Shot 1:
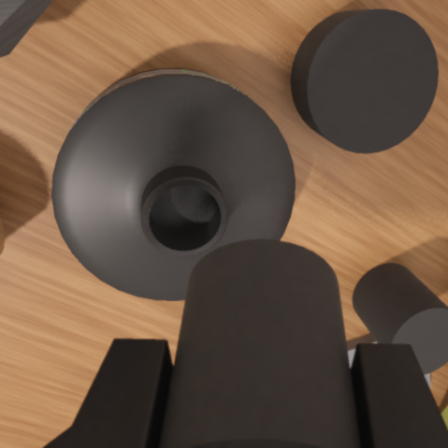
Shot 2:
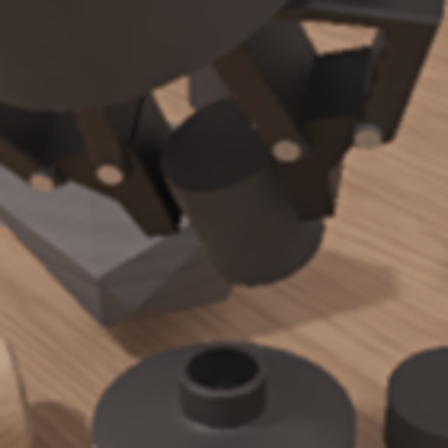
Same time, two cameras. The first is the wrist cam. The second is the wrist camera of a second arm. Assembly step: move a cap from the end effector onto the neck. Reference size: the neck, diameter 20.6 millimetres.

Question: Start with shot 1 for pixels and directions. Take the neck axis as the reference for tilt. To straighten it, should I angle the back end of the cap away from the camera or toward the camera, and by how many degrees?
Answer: Toward the camera, 16 degrees
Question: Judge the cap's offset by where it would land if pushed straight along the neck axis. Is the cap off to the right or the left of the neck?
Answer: It's off to the right.
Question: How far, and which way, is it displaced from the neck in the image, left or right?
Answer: 10.2 mm right
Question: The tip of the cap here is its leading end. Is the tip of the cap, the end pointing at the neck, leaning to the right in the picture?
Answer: Yes
